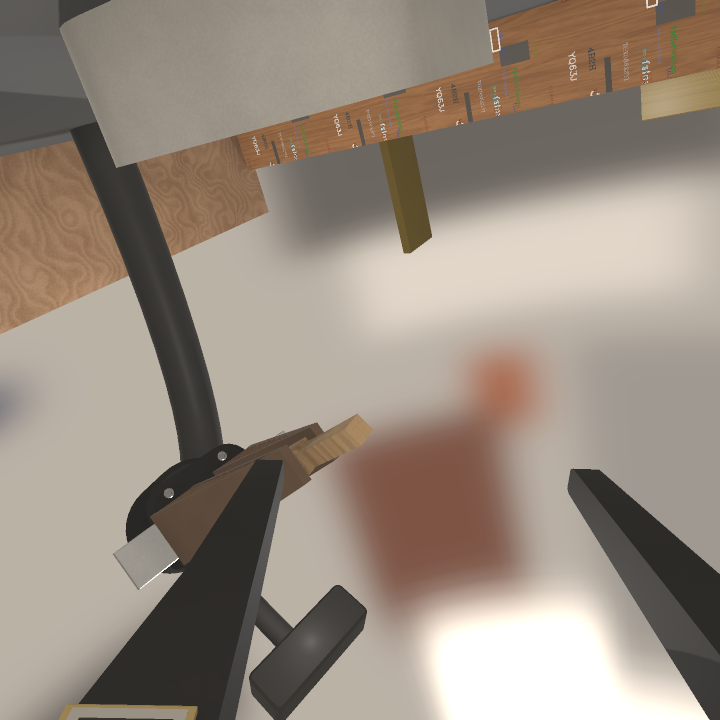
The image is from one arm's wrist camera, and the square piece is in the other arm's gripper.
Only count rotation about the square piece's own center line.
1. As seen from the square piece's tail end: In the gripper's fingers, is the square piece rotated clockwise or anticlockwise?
clockwise
